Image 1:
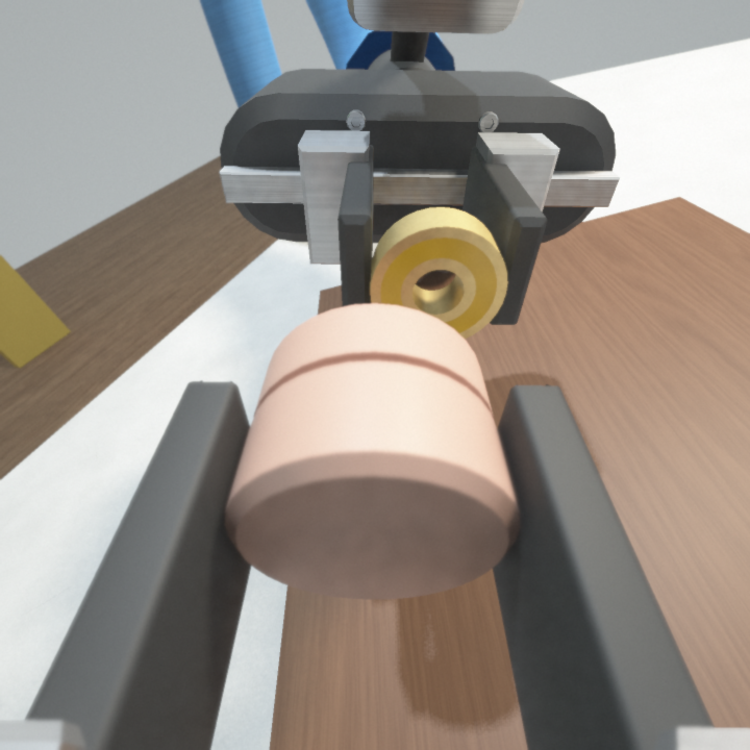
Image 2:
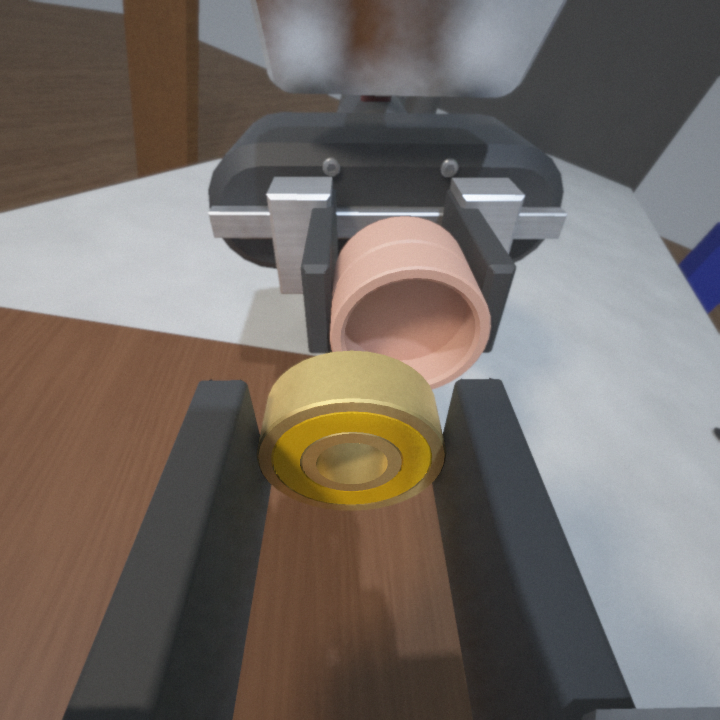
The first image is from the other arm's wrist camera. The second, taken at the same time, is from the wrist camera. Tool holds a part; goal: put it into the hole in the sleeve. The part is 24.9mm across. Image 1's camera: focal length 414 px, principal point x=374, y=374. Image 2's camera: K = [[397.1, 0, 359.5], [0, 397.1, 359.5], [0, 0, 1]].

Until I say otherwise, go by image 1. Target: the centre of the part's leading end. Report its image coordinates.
x=438, y=292
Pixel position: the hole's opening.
x=374, y=391
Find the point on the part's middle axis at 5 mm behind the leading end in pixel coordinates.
x=435, y=279
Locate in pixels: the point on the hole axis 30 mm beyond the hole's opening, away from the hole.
x=375, y=286
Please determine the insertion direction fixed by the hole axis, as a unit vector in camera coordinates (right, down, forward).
[-0.01, 0.68, -0.73]
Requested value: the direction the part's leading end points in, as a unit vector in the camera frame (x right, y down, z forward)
[-0.01, 0.68, -0.73]
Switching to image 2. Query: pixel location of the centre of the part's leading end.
x=351, y=414
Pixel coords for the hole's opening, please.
x=409, y=339
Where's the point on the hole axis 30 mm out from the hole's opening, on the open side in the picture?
x=434, y=472
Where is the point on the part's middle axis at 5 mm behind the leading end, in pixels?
x=351, y=442
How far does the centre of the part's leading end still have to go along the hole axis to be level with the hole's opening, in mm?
22 mm
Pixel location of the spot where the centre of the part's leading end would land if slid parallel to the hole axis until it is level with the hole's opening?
x=351, y=325
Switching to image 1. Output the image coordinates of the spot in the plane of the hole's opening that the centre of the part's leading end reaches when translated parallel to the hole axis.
x=454, y=376
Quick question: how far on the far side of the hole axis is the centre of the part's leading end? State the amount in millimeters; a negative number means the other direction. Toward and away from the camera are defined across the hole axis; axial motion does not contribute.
-2
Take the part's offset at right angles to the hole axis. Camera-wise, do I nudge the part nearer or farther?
farther
